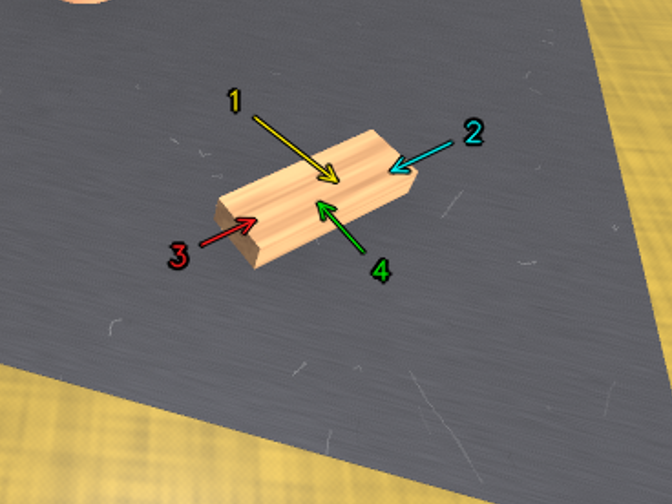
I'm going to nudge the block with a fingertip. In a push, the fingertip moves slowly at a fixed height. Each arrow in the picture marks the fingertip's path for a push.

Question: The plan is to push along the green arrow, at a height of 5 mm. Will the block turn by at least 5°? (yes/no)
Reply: no
